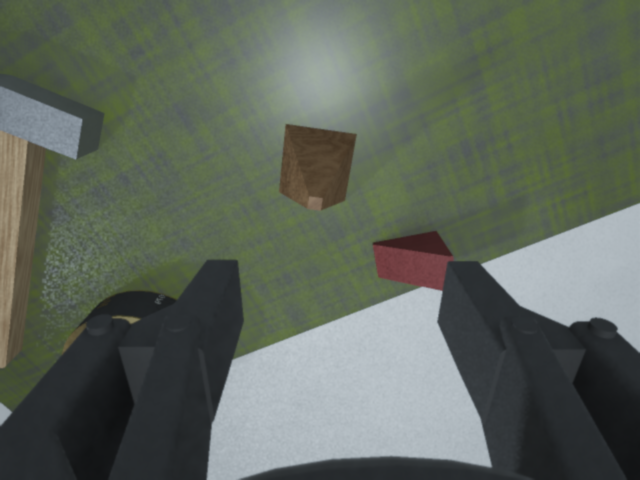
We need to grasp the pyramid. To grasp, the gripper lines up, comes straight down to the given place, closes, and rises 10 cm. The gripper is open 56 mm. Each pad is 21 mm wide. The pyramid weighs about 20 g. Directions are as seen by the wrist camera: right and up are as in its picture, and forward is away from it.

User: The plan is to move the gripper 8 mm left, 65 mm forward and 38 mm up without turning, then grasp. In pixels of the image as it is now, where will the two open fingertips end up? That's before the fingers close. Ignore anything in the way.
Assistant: (252, 187) and (376, 188)

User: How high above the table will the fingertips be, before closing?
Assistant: 41 mm

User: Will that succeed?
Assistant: Yes

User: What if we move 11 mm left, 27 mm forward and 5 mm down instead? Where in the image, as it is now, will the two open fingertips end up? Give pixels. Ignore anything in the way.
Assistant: (226, 295) and (386, 296)

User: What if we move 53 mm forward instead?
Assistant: (267, 274) and (401, 275)

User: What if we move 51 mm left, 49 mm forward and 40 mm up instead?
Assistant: (140, 176) and (277, 177)

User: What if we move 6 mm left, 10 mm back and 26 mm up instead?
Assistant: (207, 194) and (428, 196)
